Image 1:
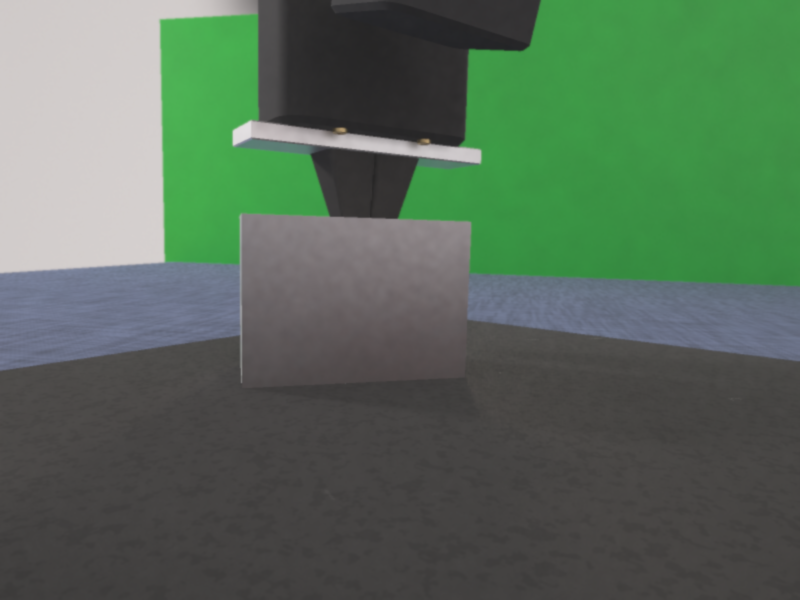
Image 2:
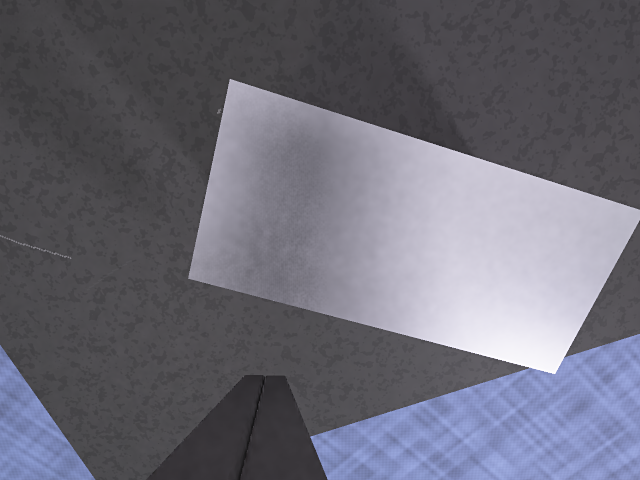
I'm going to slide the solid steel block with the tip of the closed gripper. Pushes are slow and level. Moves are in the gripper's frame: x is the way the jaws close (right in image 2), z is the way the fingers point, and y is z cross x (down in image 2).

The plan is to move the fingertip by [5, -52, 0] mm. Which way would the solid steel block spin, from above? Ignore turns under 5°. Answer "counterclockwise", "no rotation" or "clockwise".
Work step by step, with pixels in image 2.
The push goes from [265, 382] to [288, 166].
In image 2, it goes mostly up.
The center of mass is at [383, 216].
The push's line passes left of the center of mass.
Pushing up, left of the center of mass, turns it clockwise.
Answer: clockwise
